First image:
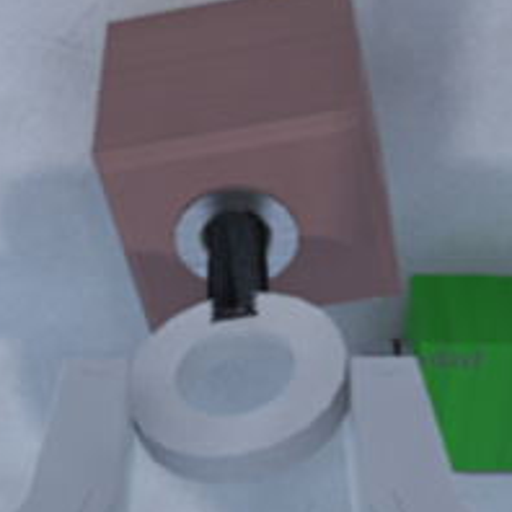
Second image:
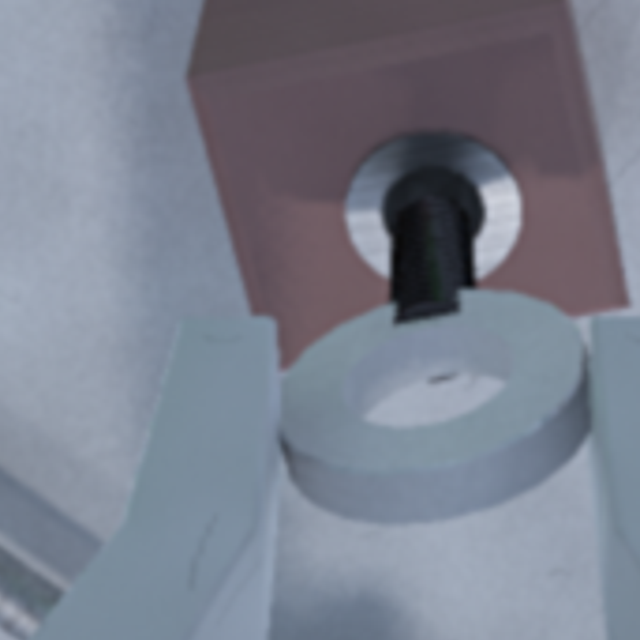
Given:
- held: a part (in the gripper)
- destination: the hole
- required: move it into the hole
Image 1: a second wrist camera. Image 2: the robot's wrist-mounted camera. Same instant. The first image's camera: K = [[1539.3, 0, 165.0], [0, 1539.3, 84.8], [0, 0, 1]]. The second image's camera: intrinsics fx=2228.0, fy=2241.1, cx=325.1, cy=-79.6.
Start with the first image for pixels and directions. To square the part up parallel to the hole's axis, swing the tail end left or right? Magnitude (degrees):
0°
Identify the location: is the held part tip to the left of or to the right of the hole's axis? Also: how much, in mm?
0.1 mm right
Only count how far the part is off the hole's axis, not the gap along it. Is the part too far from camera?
No
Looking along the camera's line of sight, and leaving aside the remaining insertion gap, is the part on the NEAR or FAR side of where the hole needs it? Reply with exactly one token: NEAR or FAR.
NEAR
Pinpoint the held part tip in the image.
(237, 229)
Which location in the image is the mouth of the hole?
(236, 239)
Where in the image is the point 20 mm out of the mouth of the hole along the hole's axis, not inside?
(237, 344)
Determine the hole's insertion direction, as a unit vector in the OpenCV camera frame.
[0.03, -0.56, 0.83]
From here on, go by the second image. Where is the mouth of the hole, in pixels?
(433, 212)
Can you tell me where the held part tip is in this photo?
(432, 230)
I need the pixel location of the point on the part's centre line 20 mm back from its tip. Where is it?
(433, 344)
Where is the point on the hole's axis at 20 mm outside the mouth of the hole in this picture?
(434, 324)
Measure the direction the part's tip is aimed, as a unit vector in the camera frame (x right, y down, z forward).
[0.04, -0.35, 0.94]
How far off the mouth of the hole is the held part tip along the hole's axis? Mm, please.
0.2 mm
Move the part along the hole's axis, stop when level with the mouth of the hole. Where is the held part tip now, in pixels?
(432, 229)
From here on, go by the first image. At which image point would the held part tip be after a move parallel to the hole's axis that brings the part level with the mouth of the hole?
(237, 228)
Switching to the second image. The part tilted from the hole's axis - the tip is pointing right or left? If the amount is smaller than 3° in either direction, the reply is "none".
none
